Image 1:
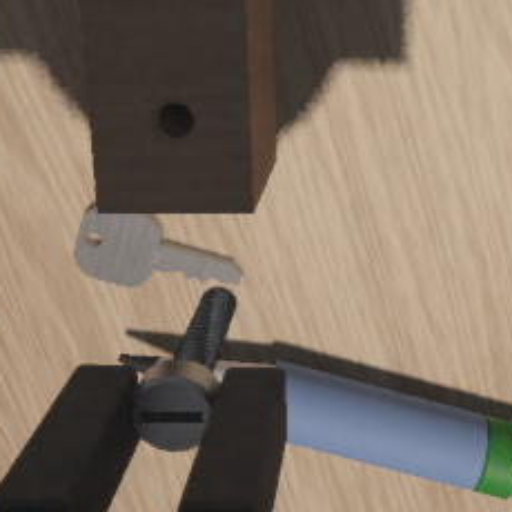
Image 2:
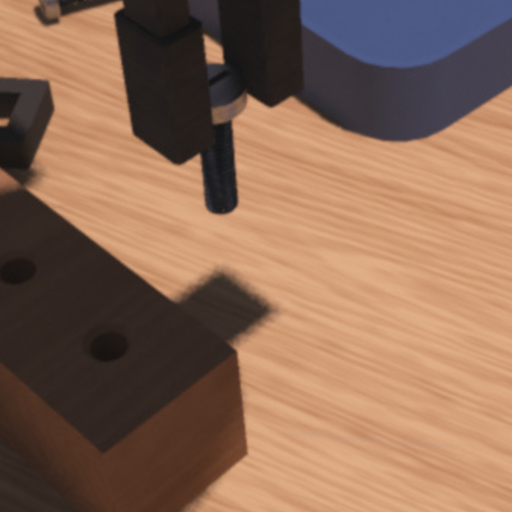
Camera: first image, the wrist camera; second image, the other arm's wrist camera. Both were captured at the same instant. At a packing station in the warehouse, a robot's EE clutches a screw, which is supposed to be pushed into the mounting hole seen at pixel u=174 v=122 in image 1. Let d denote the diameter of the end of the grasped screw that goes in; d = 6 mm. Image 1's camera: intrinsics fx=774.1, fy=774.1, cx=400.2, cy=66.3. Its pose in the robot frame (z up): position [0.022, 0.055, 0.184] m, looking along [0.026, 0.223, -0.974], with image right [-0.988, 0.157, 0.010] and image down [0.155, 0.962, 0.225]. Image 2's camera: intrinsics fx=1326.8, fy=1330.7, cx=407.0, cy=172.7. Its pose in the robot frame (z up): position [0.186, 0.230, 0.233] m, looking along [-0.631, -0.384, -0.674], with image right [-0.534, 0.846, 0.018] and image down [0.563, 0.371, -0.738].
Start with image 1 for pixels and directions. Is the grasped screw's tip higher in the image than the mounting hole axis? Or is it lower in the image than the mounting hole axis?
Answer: Lower
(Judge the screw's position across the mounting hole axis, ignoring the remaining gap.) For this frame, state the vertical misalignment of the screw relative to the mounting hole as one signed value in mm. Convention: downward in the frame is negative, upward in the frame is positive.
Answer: -18.7 mm
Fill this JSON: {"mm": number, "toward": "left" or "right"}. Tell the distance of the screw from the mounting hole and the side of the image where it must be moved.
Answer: {"mm": 16.4, "toward": "left"}
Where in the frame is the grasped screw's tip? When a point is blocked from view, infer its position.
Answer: (219, 301)
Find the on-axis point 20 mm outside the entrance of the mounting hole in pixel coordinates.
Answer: (143, 155)
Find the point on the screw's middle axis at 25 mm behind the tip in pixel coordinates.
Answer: (177, 404)
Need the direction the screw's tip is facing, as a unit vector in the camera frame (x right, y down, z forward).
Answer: [-0.01, -0.24, 0.97]
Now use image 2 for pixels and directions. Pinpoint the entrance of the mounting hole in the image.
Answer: (108, 342)
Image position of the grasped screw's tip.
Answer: (221, 204)
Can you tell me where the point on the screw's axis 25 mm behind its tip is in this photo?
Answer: (211, 93)
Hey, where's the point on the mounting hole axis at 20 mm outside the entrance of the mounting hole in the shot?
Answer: (94, 271)
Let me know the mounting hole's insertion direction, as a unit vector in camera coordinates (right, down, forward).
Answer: [-0.02, 0.74, 0.67]
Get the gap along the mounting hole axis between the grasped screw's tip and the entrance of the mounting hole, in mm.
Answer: 37.6 mm
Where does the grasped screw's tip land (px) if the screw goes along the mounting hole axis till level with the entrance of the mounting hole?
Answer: (236, 344)
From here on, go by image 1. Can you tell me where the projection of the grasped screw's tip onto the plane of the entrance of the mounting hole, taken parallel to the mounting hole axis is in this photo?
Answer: (258, 208)
